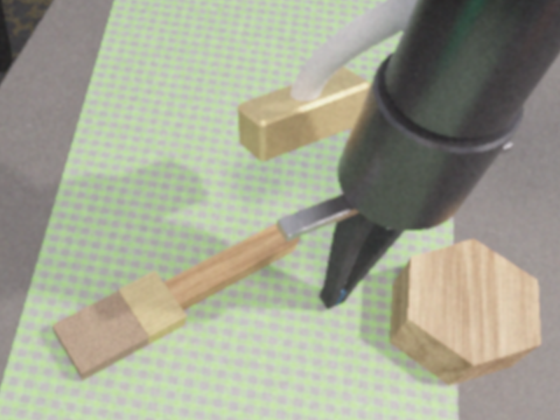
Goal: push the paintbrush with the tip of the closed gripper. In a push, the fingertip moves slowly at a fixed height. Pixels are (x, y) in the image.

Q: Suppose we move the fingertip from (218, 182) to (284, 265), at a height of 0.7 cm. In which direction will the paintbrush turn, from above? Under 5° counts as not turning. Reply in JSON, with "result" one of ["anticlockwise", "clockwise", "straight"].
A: {"result": "clockwise"}
